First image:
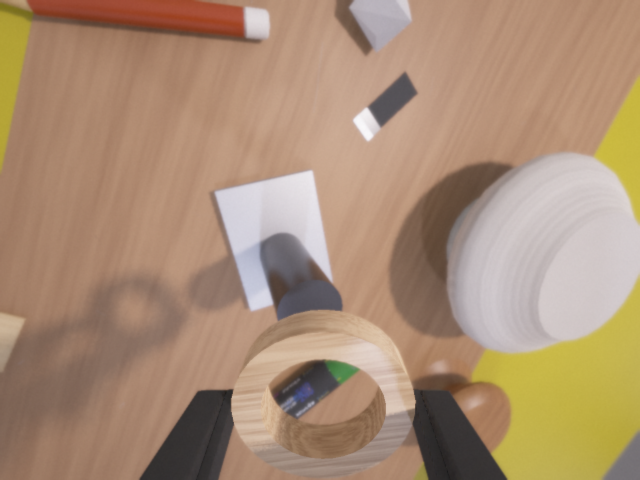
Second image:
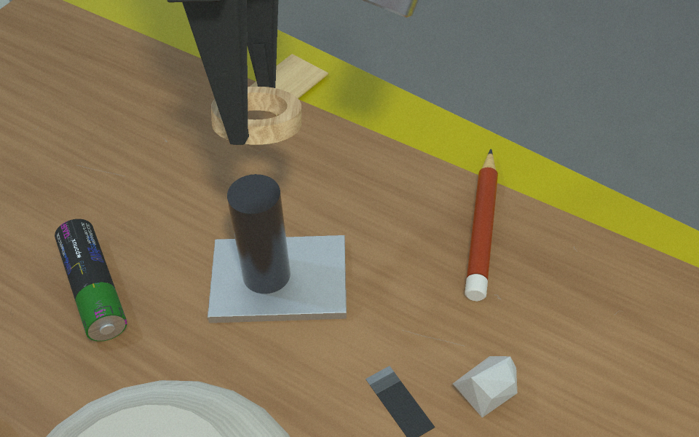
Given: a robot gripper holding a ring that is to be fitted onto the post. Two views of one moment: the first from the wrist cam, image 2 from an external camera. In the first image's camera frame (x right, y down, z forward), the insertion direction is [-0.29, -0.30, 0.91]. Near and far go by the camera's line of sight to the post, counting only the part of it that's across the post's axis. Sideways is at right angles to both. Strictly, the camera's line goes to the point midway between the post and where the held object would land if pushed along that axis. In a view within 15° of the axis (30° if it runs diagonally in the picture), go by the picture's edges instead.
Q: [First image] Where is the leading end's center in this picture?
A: (323, 381)
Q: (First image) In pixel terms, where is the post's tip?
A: (310, 311)
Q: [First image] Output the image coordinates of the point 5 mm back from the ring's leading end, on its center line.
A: (323, 397)
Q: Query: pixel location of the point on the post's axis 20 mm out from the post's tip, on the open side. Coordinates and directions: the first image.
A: (326, 343)
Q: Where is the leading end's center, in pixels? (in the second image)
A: (256, 123)
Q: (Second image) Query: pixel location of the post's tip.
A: (253, 193)
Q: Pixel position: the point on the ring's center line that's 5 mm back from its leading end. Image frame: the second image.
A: (256, 113)
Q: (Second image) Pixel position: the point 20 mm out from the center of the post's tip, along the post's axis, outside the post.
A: (249, 164)
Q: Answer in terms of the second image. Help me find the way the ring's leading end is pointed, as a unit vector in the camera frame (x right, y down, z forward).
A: [-0.04, 0.84, 0.55]
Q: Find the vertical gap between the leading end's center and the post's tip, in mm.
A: 40 mm
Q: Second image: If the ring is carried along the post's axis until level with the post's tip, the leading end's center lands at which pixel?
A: (265, 183)
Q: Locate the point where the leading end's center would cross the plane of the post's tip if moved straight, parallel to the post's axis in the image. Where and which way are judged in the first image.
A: (291, 303)
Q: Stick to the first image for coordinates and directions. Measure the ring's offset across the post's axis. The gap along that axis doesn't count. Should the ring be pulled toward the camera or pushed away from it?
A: pushed
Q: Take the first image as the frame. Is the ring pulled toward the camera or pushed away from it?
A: pulled
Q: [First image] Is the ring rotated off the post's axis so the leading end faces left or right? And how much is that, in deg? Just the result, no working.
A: Right, 15°
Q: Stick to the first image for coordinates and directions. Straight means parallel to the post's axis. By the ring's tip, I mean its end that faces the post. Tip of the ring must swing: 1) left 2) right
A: 1
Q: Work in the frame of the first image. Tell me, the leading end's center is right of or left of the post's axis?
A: Left
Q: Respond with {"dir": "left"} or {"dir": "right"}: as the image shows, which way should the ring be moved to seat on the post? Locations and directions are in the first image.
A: {"dir": "right"}
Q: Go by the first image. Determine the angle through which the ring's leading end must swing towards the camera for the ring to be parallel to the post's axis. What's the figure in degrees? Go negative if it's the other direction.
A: 7
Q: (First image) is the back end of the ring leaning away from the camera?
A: no
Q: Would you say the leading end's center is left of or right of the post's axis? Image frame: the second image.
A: Right
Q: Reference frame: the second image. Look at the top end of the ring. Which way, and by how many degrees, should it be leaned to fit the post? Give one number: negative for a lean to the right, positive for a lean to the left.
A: +6°
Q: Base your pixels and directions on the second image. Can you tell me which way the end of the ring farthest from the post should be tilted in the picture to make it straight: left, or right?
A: Left
